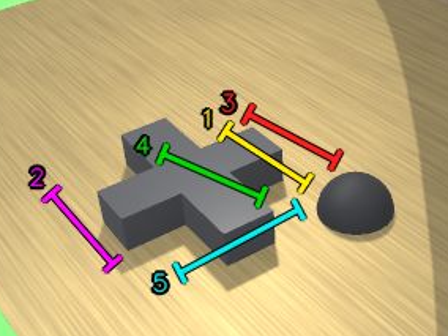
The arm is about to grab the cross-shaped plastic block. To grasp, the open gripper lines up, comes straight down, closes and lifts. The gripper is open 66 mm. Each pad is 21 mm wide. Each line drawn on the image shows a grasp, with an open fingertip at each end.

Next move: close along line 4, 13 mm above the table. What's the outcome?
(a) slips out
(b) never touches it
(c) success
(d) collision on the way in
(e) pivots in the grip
d
